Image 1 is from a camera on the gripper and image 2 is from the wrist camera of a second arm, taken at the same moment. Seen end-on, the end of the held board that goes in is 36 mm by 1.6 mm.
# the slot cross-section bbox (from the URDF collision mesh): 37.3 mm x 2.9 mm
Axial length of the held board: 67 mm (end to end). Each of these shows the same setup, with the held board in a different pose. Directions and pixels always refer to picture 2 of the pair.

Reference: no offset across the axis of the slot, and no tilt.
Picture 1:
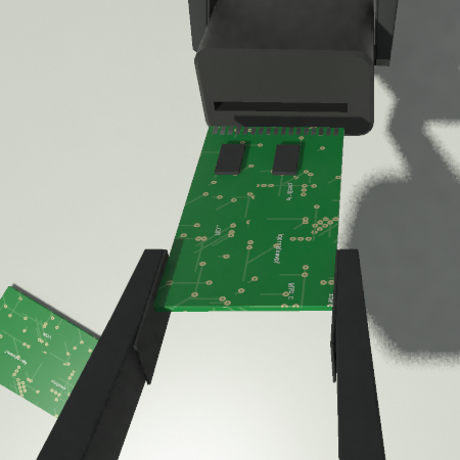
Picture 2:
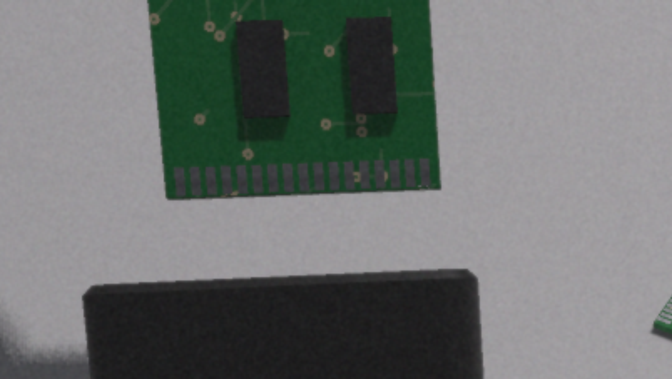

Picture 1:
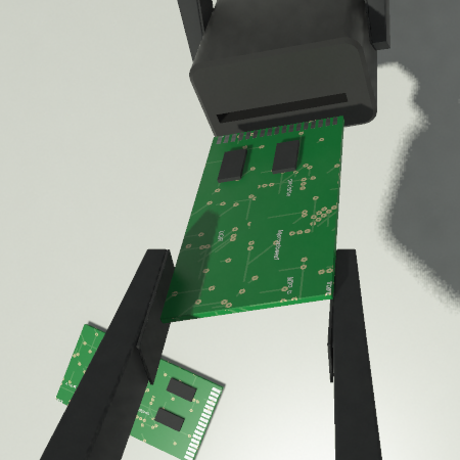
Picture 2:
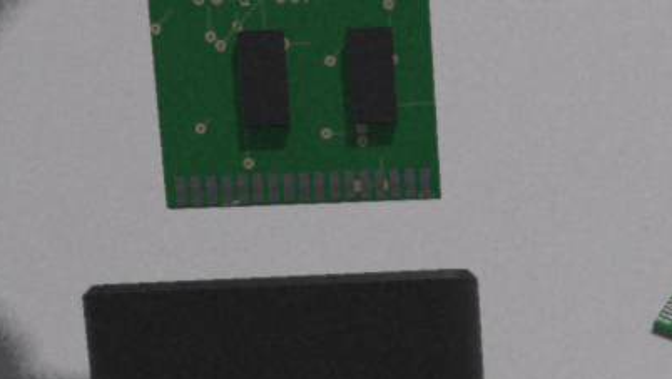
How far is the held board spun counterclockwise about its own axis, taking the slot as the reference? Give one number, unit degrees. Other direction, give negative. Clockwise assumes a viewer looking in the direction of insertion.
0
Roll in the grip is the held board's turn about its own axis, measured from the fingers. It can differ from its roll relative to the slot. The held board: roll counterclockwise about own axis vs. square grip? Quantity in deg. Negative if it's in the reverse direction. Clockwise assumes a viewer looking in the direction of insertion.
12
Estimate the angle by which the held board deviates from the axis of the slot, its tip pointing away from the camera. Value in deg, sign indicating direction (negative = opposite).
0
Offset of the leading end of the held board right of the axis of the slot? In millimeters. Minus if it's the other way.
0.0
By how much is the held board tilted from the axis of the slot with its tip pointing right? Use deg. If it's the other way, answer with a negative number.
0
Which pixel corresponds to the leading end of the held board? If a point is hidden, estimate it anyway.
(306, 204)

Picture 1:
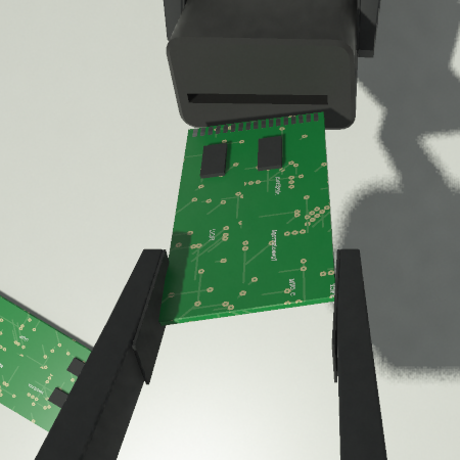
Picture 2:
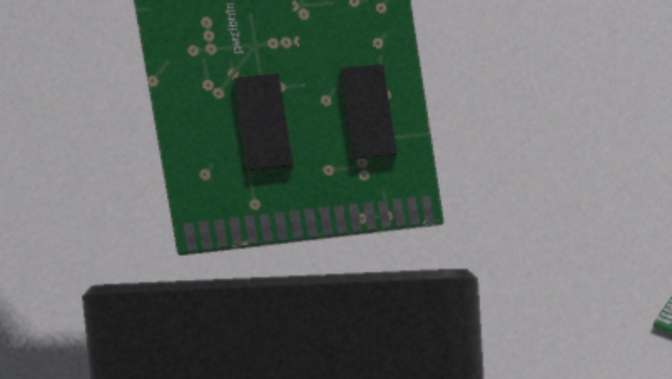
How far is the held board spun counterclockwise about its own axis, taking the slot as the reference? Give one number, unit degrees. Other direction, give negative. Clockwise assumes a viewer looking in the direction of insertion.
6
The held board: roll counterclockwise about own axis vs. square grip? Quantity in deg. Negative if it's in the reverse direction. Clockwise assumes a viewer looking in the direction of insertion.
6
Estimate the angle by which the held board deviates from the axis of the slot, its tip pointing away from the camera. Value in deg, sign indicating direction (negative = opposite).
-3
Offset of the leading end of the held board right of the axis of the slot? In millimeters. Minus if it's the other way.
0.6
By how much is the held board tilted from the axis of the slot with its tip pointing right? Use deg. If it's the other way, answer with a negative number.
5
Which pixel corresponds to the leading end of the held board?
(313, 239)

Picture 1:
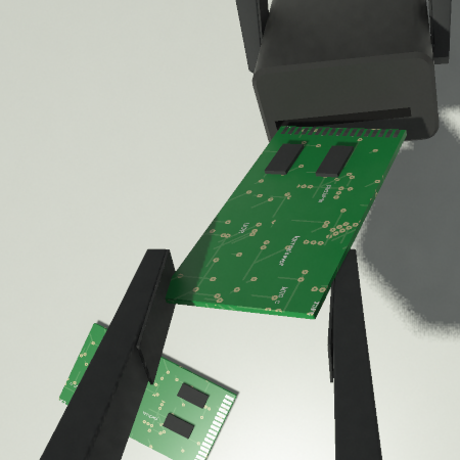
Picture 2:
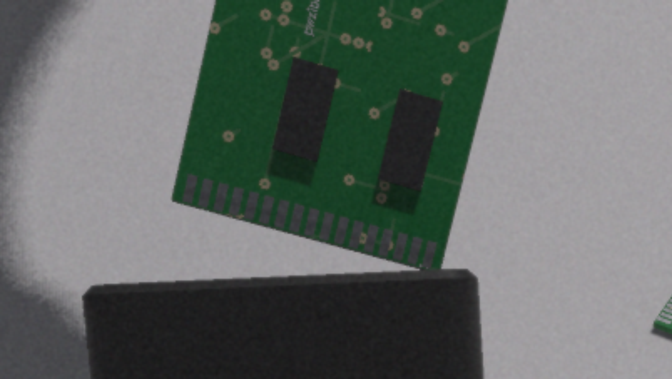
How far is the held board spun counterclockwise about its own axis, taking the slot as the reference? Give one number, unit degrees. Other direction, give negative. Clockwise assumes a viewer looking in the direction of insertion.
3
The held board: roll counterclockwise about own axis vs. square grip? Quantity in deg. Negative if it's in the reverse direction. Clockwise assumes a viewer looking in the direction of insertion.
11
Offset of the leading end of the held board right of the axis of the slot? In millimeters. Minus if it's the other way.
-0.1
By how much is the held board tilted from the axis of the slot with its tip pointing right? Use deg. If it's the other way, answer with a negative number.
-18
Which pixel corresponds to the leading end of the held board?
(308, 238)

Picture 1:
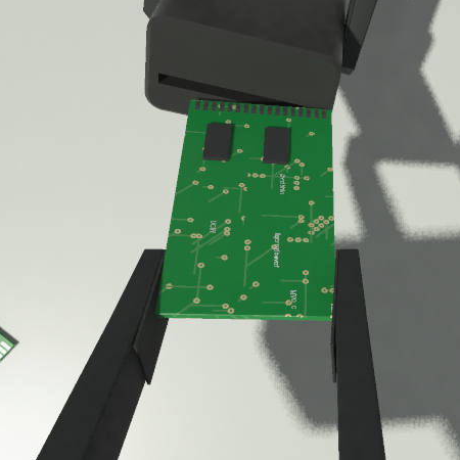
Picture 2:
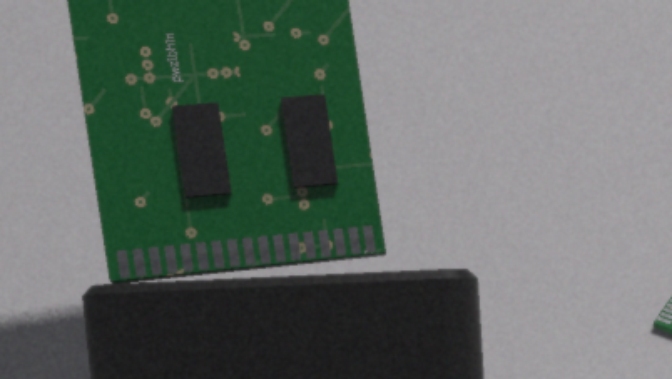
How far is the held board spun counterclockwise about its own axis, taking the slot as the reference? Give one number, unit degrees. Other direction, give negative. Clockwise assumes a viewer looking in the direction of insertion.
7
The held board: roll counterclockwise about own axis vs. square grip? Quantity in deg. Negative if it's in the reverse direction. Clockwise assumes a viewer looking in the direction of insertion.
-7
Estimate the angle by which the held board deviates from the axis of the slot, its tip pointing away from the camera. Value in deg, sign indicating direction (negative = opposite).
-8
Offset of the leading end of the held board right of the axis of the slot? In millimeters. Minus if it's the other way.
-7.8
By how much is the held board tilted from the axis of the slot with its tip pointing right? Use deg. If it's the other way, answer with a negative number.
4
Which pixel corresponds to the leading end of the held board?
(251, 268)
